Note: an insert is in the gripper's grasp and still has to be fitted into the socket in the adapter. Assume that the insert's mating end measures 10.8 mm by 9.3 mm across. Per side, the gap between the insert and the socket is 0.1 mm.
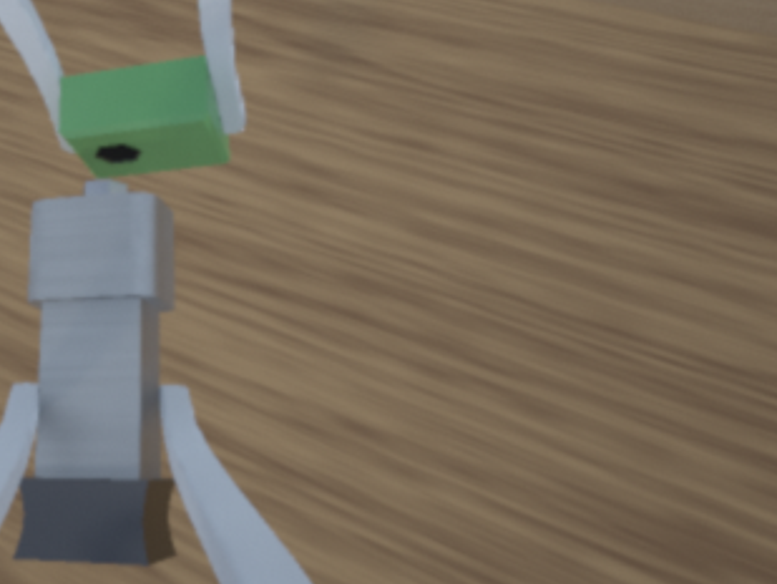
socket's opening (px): [118, 154]
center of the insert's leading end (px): [104, 186]
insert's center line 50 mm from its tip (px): [99, 425]
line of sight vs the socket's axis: 65°
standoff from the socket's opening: 13 mm
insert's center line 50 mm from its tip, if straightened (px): [101, 423]
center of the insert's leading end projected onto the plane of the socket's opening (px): [104, 131]
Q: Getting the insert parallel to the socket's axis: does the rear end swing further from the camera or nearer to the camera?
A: nearer
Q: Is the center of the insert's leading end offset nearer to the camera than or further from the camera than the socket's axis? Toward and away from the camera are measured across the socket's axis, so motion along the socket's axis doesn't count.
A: nearer
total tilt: 6°
